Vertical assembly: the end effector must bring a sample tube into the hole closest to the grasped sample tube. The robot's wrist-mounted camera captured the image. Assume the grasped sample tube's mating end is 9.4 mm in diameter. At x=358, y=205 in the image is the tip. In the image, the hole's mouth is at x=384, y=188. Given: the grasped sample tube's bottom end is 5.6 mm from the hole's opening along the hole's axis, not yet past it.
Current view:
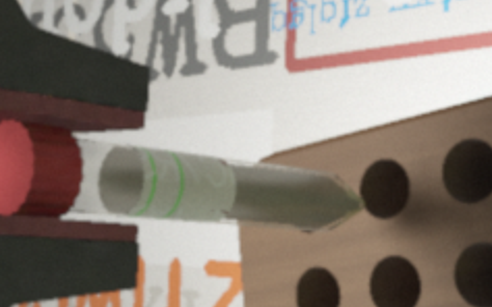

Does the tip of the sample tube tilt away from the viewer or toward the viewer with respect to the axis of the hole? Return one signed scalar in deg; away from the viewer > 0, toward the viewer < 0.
0
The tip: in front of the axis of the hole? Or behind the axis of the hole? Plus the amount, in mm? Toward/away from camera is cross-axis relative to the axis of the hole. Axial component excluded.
behind, 1 mm
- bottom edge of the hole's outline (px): x=380, y=219
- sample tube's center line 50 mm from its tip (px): x=118, y=179
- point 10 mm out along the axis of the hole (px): x=346, y=184
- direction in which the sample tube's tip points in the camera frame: [0.76, 0.10, 0.65]
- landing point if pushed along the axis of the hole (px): x=379, y=207
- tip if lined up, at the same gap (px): x=363, y=186
